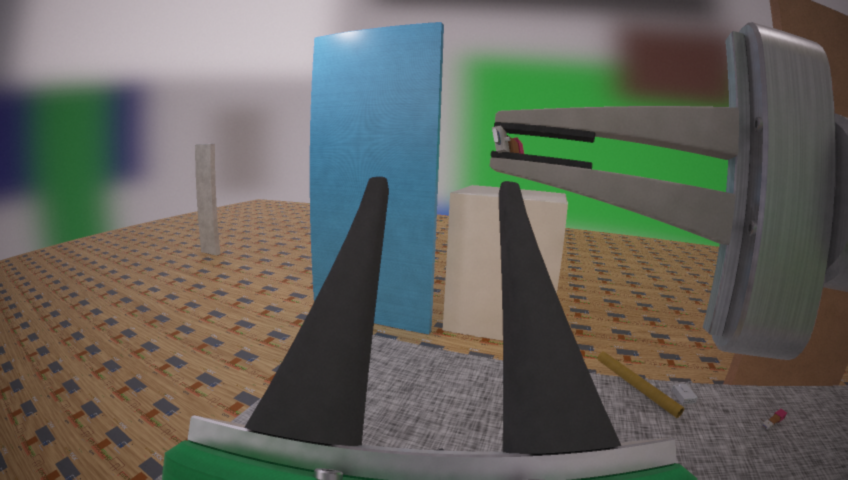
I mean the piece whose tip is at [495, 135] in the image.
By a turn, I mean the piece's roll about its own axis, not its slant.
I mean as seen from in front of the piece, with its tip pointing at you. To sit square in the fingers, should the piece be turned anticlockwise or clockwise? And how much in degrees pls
16° clockwise
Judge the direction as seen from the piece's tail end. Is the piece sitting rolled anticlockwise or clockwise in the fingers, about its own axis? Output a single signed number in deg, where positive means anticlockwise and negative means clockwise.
-16
